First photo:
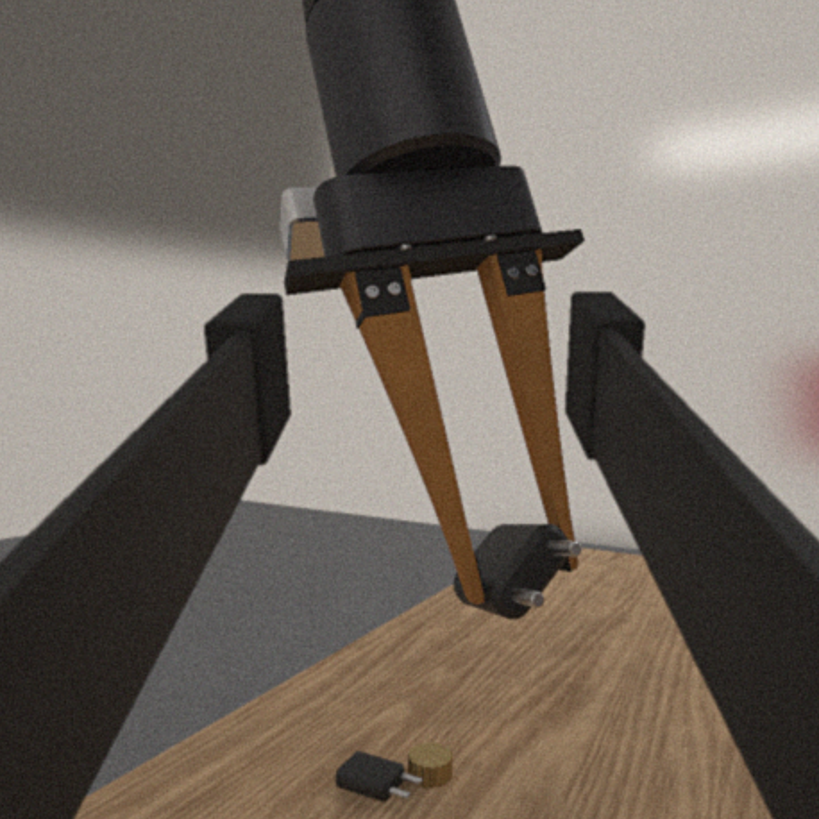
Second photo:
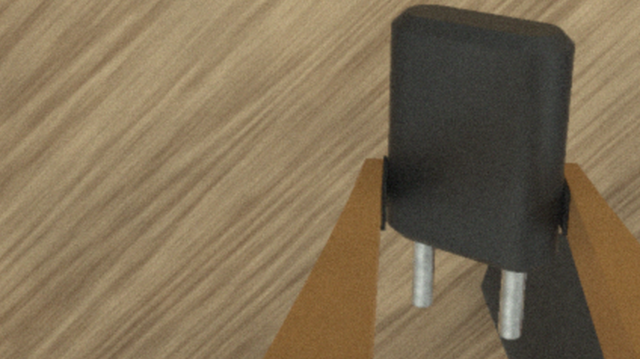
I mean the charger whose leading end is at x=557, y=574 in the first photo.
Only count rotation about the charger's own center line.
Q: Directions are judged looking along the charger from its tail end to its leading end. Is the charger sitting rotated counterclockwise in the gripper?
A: No

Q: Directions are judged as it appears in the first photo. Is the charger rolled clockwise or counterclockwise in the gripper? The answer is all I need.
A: Counterclockwise

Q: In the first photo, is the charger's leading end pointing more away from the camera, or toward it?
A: Toward
